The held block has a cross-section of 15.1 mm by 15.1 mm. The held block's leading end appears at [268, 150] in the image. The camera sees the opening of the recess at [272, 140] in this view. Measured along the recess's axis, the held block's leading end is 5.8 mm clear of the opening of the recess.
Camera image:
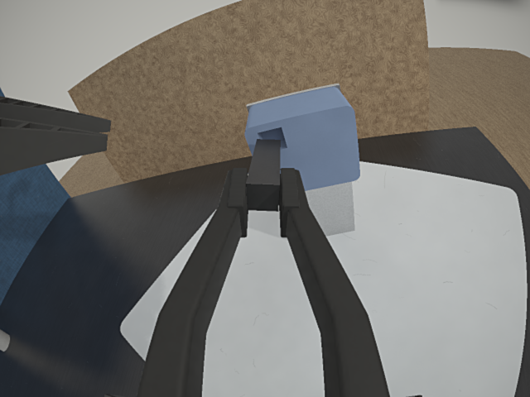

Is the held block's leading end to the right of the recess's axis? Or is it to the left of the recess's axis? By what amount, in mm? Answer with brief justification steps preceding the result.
Tip at [268, 150], recess at [272, 140]
Gap along the axis ≈ 5.8 mm
Pushed straight in, it lands at [268, 145]
Its miss has a component of 4.0 px left
Scale that way ≈ 1.52 px/mm
Offset = 4.0 / 1.52 = 2.6 mm
Answer: 2.6 mm left

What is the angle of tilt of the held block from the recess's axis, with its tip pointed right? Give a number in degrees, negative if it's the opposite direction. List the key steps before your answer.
Tip at [268, 150]
50 mm back along its center line: [263, 192]
If it were straight, that would be at [267, 202]
The difference has a component of 3.9 px left
At about 2.07 px/mm, that's 3.9 / 2.07 = 1.9 mm
Its tail end leans asin(1.9 / 50) = 2° that way, so its tip points right
Answer: 2

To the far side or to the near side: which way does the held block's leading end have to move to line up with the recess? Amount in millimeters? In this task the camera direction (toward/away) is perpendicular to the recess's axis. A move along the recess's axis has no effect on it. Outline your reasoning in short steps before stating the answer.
Tip at [268, 150], recess at [272, 140]
Gap along the axis ≈ 5.8 mm
Pushed straight in, it lands at [268, 145]
Its miss has a component of 5.2 px to the far side
Scale that way ≈ 1.31 px/mm
Offset = 5.2 / 1.31 = 4.0 mm
Answer: 4.0 mm to the near side

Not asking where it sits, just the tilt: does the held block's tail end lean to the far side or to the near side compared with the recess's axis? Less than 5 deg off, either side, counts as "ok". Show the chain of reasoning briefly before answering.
If it were straight, the held block would be seen about 31° from end-on
It's seen about 24° from end-on
Its tail end leans 31 - 24 = 7° to the near side, so its tip points to the far side
Answer: near side

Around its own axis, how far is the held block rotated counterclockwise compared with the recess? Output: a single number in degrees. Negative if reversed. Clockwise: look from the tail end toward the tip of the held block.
-16
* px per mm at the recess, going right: 1.5
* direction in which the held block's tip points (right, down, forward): [0.06, -0.56, 0.82]
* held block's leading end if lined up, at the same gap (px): [272, 144]
